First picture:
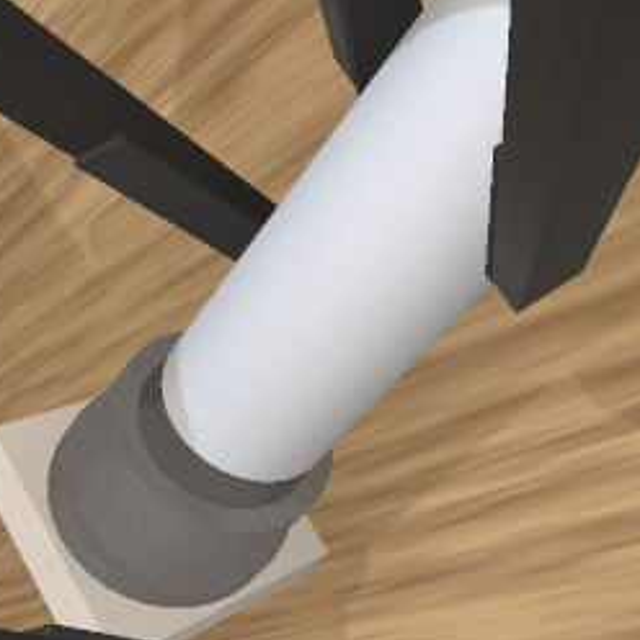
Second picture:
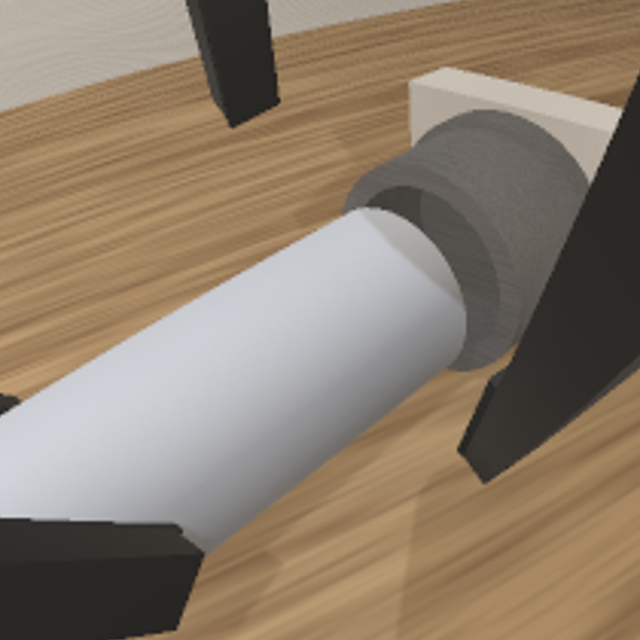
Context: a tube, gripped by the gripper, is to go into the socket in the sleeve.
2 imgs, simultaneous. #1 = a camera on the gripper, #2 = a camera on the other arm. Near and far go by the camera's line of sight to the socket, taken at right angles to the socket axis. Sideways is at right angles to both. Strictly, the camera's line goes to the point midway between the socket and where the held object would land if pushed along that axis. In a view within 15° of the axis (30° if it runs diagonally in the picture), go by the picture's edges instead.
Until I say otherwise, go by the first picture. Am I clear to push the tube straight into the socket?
Yes. It's lined up and straight, so slide it straight in.
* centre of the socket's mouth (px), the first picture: (229, 425)
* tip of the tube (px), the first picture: (251, 399)
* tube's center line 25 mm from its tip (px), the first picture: (321, 317)
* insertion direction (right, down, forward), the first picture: [-0.59, 0.60, 0.54]
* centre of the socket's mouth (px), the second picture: (424, 271)
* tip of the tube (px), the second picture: (393, 292)
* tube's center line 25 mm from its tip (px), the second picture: (287, 363)
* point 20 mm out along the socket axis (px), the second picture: (347, 323)
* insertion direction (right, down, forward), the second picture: [0.62, -0.47, 0.63]
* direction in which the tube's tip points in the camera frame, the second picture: [0.63, -0.46, 0.63]
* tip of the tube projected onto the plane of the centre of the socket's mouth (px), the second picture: (424, 271)
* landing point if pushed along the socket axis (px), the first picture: (229, 425)
